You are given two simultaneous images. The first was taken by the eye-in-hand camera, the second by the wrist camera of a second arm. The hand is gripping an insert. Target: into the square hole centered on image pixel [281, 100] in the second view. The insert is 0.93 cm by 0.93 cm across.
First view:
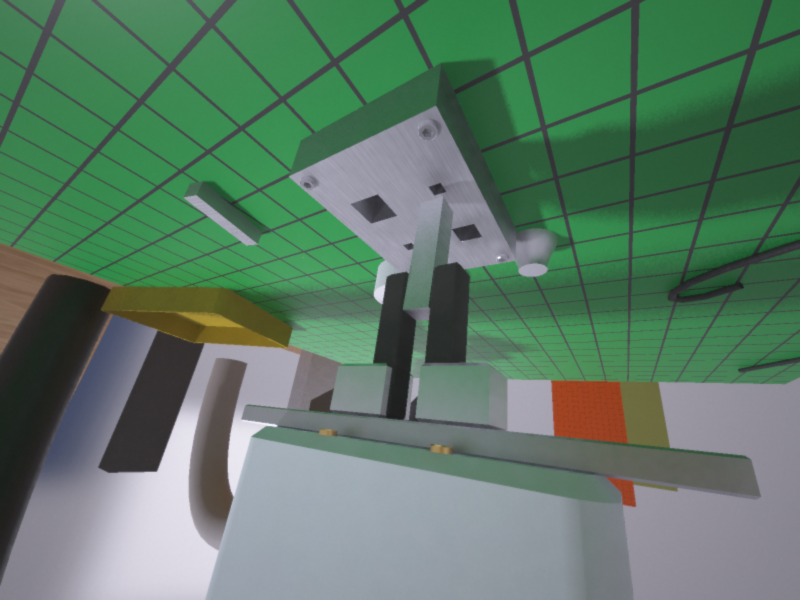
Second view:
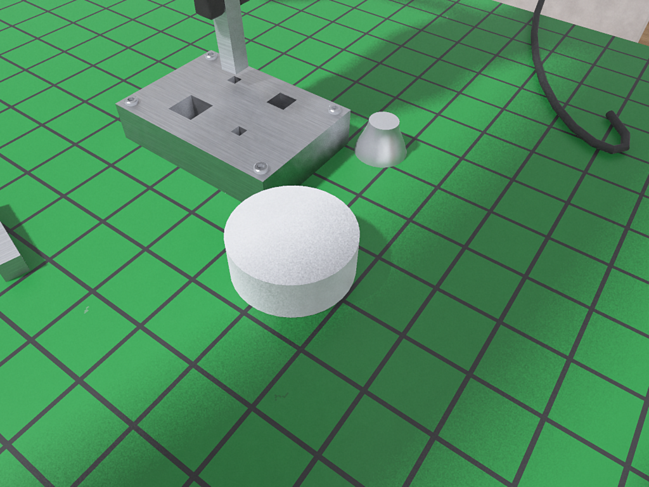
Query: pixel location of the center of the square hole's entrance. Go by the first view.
(466, 233)
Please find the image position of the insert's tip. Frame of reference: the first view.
(437, 207)
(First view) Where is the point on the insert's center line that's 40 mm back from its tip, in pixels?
(424, 301)
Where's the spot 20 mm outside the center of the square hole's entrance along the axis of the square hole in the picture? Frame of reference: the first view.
(464, 271)
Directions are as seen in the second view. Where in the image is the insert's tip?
(235, 67)
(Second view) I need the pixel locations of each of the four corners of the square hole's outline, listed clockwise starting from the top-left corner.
(266, 101), (280, 92), (296, 99), (283, 109)
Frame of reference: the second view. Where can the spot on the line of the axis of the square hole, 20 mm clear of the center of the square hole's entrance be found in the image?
(279, 62)
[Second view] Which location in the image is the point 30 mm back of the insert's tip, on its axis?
(225, 6)
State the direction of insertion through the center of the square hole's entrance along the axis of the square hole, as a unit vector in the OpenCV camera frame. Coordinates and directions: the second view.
[-0.03, 0.66, 0.75]
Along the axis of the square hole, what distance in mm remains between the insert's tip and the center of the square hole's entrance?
7 mm
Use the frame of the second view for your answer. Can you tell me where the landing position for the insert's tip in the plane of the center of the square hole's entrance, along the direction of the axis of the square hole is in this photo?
(236, 81)
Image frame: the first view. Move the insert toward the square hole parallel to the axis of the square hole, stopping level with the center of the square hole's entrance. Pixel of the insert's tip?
(438, 192)
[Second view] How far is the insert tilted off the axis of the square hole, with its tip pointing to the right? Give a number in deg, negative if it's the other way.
2
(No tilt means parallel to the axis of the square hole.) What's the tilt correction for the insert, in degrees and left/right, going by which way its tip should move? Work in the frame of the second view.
2° left
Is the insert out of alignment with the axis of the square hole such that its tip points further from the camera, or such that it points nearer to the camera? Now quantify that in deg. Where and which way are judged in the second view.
Nearer, 1°
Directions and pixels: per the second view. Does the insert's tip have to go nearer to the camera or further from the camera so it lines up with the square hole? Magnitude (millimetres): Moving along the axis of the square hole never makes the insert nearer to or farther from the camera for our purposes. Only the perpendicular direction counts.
Nearer, 20 mm
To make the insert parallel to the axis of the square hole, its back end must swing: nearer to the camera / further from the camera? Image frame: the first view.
Further
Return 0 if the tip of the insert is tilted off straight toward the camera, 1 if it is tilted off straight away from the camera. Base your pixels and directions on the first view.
1
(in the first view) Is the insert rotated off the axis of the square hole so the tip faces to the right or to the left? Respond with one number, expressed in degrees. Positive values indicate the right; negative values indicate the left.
2
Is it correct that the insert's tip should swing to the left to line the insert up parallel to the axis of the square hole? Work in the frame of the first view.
Yes
